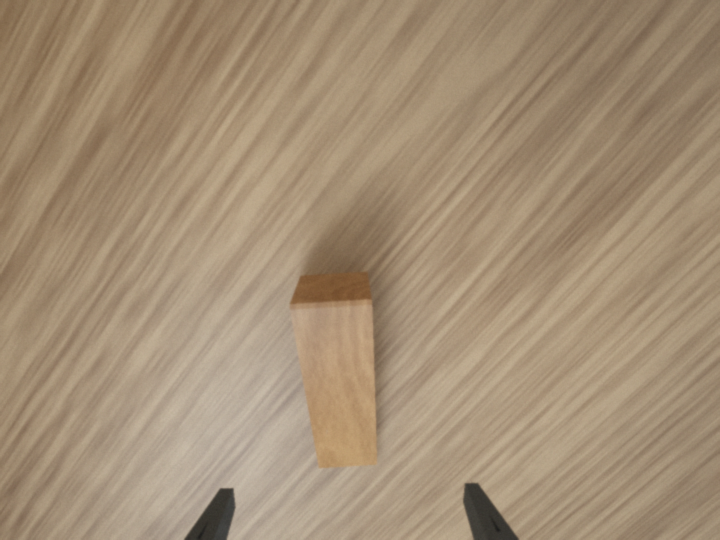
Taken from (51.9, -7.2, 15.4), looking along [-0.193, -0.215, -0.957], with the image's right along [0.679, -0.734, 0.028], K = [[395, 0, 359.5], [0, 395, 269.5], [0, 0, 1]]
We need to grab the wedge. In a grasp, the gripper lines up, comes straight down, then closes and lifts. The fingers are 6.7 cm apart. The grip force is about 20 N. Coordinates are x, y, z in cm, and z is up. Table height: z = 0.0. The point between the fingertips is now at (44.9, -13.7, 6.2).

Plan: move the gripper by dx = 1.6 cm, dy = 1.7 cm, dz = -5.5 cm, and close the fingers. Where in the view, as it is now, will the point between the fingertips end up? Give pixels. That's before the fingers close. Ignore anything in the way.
(345, 338)

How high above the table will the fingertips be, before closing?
0.7 cm

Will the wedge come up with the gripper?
Yes
